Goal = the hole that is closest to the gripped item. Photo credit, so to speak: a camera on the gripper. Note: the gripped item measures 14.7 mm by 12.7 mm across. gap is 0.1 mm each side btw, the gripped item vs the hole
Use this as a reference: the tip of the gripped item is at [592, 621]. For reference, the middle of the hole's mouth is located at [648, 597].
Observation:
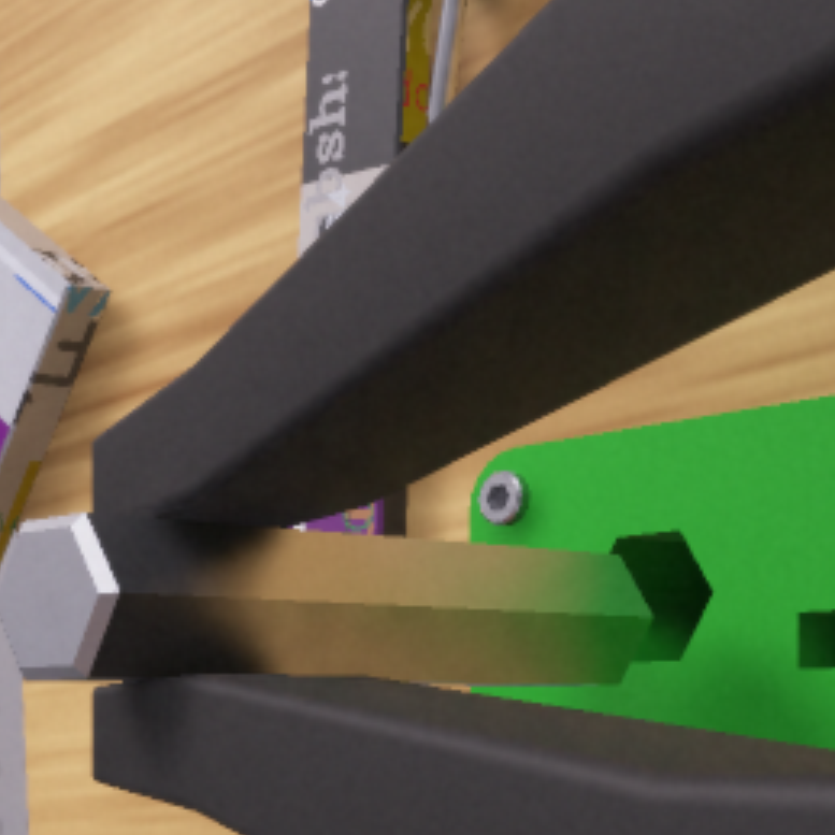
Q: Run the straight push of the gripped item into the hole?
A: Not yet. Swing the gripped item's tail end 5° further from the camera, pivoting on its tip. Shift the gripped item 2.7 mm toward the top of the picture. Then guide it straight in.

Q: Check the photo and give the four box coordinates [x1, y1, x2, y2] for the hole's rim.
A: [590, 531, 709, 662]

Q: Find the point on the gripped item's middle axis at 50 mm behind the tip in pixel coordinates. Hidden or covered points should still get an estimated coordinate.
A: [245, 606]

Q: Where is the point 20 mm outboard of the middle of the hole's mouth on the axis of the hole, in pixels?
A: [514, 590]

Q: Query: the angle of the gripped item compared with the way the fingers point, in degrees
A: 66°

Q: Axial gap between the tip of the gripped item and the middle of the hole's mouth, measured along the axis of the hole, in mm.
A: 7.8 mm

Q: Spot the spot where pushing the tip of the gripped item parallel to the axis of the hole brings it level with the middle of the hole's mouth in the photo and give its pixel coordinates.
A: [642, 624]
